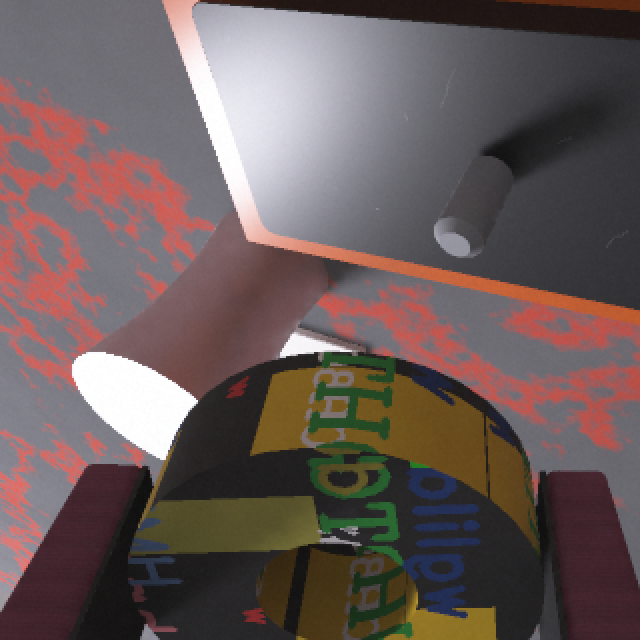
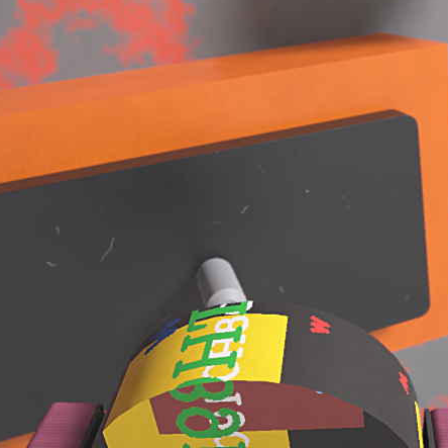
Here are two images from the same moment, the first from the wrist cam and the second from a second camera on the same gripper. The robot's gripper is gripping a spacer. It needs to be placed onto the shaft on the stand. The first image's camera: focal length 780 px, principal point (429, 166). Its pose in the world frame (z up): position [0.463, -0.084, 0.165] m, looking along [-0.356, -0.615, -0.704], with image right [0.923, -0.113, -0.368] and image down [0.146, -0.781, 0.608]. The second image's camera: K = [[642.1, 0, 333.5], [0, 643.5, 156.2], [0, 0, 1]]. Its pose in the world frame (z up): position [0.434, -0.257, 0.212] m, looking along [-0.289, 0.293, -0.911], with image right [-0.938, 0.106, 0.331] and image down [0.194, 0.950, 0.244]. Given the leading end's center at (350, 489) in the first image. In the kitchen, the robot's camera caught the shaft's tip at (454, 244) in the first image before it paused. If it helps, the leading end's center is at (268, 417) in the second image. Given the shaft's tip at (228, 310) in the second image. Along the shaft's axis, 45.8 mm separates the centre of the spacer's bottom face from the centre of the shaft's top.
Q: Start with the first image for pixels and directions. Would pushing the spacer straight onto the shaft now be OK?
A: Not yet. Swing the spacer's tail end 15 degrees left and 19 degrees farther from the camera, pivoting on its leading end. Then slide it straight on.
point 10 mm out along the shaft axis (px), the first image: (434, 284)
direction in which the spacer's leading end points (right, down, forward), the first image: [0.02, -0.47, 0.88]
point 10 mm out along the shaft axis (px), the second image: (236, 331)
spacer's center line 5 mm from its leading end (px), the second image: (265, 442)
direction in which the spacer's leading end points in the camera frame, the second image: [0.02, -0.47, 0.88]
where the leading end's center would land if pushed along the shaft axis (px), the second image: (221, 296)
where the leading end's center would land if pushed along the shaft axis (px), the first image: (462, 261)

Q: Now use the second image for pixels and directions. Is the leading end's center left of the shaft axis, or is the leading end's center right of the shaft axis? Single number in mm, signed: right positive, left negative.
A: -0.3

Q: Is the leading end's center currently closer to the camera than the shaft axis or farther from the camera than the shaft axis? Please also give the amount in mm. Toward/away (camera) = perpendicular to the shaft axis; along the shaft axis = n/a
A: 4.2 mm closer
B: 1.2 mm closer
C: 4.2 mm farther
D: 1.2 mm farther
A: A

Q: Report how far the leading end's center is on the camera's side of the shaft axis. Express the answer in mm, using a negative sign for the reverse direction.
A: 4.2
